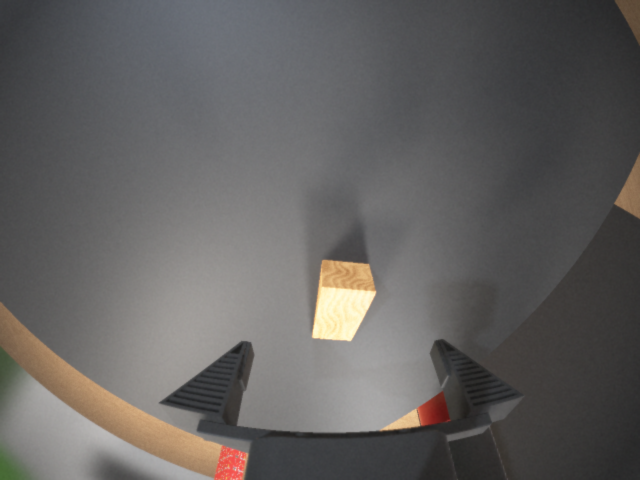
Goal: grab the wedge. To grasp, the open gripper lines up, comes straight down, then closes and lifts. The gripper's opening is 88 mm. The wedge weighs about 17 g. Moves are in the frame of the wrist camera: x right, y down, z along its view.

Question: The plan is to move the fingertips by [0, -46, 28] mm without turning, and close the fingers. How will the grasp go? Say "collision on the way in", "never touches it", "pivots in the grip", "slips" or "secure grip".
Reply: never touches it

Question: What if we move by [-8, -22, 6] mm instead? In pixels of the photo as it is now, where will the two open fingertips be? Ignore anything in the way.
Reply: [239, 301] and [416, 302]

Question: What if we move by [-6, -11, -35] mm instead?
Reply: [214, 356] and [455, 355]

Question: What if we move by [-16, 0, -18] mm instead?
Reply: [209, 360] and [413, 364]

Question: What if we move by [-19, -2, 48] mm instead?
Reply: [241, 316] and [376, 319]

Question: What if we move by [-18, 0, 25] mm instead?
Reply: [233, 330] and [385, 333]

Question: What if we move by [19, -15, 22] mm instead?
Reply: [295, 308] and [448, 305]

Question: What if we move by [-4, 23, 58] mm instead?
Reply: [268, 346] and [392, 346]

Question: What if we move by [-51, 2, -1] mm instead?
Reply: [163, 342] and [330, 357]
